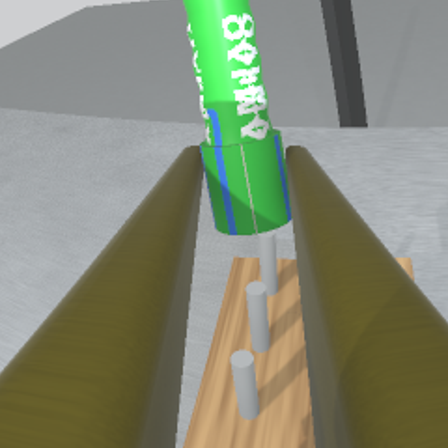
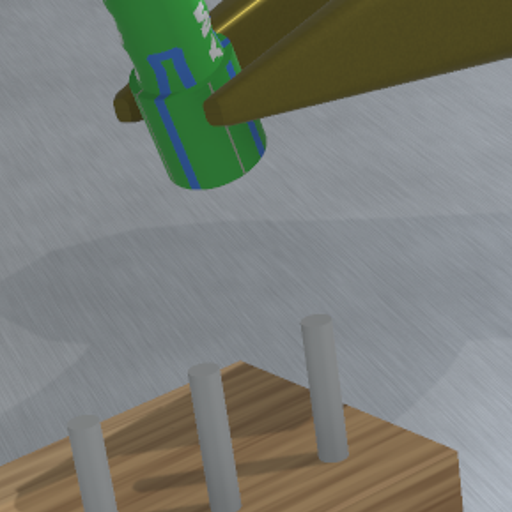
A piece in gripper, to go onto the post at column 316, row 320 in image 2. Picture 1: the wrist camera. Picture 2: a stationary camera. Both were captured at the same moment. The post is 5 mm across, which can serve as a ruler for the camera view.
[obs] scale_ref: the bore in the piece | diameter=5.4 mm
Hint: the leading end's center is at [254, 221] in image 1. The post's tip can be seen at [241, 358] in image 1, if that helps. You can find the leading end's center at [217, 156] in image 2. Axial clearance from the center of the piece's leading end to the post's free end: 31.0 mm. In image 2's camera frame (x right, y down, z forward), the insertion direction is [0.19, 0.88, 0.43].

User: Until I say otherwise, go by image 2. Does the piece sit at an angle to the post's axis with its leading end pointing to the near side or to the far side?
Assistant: Far side

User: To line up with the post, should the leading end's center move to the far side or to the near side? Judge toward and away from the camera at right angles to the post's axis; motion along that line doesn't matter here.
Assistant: Far side
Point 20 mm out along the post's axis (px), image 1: [234, 300]
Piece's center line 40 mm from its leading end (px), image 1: [220, 22]
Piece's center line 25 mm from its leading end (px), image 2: [162, 22]
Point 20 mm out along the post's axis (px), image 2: [300, 203]
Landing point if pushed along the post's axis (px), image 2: [245, 341]
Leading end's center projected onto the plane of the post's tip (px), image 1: [262, 319]
